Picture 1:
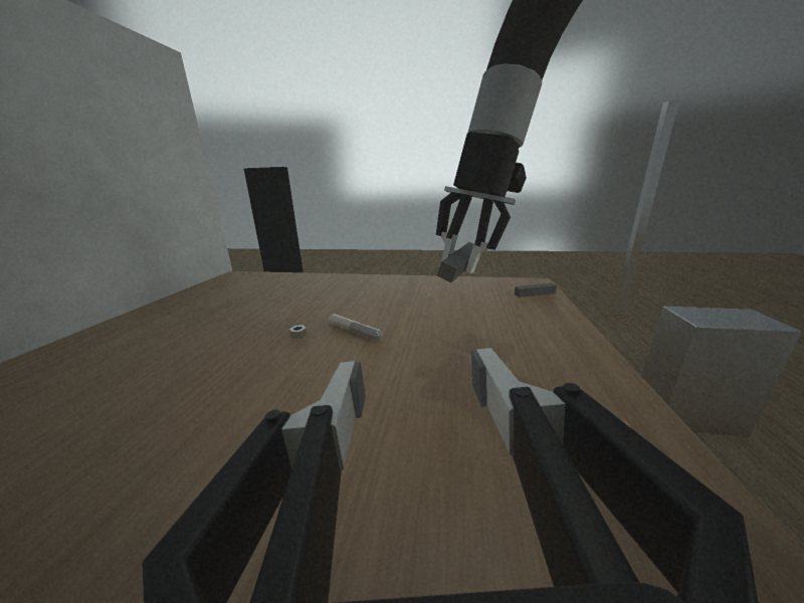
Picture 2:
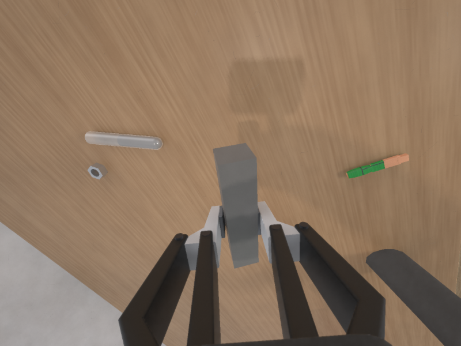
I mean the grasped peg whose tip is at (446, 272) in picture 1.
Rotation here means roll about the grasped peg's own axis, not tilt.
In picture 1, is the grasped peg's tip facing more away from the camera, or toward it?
Toward
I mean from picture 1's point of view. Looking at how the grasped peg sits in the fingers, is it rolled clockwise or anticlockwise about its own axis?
Clockwise
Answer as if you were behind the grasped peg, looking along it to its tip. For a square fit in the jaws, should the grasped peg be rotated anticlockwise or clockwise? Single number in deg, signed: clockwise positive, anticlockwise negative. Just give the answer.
10
